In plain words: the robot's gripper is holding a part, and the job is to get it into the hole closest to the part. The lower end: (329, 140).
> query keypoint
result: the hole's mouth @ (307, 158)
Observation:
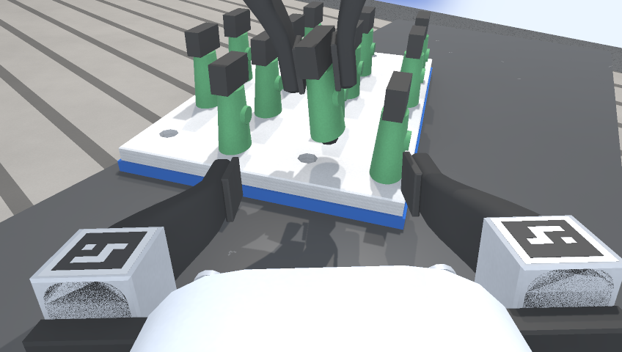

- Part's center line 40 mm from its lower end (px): (318, 54)
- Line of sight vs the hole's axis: 60°
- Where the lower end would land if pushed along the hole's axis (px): (328, 160)
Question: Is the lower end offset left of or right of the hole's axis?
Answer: Right
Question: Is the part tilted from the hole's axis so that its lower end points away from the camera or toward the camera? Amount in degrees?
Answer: Away, 5°
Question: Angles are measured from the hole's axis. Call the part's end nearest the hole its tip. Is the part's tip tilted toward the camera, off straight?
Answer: No.
